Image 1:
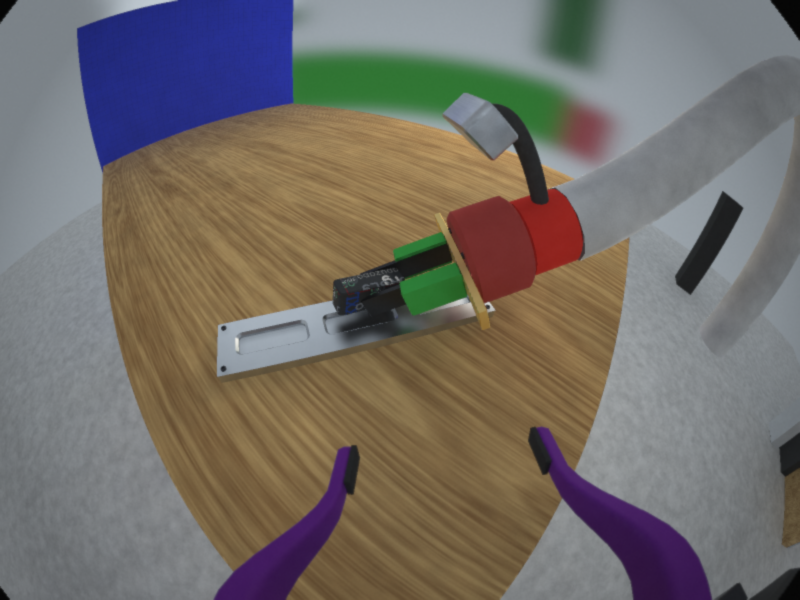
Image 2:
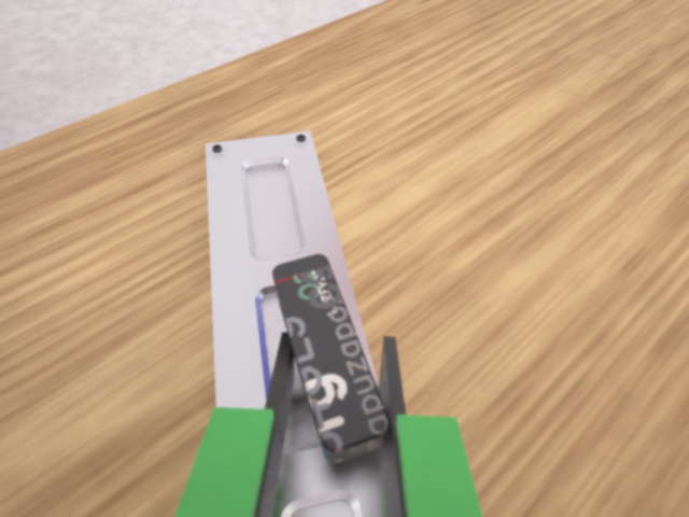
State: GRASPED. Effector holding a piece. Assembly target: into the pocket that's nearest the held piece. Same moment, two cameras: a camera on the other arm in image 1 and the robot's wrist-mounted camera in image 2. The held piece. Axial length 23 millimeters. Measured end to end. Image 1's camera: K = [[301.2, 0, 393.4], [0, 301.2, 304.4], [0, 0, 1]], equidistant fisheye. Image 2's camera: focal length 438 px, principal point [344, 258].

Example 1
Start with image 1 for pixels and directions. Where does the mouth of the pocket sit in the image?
[360, 317]
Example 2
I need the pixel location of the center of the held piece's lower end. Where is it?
[367, 301]
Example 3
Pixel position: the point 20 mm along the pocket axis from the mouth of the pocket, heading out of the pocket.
[360, 299]
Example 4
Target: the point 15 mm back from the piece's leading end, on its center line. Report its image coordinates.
[368, 287]
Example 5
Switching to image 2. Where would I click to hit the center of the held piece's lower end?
[326, 366]
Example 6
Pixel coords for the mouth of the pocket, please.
[295, 356]
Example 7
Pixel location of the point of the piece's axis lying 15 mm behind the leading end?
[326, 350]
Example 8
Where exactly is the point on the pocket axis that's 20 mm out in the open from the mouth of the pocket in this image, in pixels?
[289, 328]
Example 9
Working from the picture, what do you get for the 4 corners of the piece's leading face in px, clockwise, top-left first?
[280, 301], [324, 288], [381, 444], [328, 463]
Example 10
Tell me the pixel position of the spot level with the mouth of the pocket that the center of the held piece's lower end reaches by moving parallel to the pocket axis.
[326, 374]
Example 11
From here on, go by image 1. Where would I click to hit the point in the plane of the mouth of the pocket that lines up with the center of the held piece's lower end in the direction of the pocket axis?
[366, 307]
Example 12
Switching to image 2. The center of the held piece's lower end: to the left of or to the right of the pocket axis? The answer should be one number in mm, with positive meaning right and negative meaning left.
10
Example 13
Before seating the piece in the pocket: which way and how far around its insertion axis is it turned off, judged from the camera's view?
counterclockwise 7°
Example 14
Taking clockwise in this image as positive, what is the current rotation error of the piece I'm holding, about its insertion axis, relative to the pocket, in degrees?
-7°
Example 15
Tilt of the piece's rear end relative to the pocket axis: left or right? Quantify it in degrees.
0°
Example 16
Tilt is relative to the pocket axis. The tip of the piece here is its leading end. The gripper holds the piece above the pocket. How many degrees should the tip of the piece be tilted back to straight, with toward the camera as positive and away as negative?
+5°
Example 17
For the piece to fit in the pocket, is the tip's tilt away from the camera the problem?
Yes
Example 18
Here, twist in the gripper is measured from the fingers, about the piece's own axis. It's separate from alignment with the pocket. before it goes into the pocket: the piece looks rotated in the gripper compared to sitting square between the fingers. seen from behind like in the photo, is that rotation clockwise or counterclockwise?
counterclockwise
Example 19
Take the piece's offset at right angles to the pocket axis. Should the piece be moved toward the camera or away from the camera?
away from the camera
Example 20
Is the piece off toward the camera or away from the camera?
toward the camera
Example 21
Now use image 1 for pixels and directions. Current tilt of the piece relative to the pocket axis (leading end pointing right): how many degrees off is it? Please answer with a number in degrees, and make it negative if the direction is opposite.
-5
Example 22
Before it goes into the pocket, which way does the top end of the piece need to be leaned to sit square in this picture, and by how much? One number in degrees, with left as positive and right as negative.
5°
